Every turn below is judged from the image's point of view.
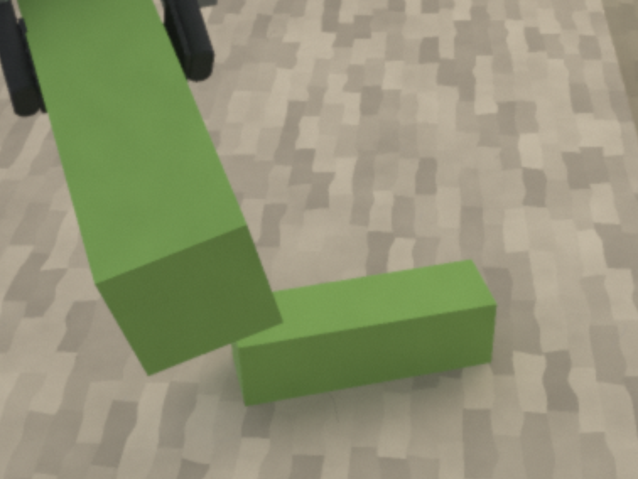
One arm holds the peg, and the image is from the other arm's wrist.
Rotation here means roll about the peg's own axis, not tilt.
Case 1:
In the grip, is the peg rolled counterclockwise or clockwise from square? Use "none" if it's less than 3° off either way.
Counterclockwise

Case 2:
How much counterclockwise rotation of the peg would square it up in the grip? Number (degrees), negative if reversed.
-13
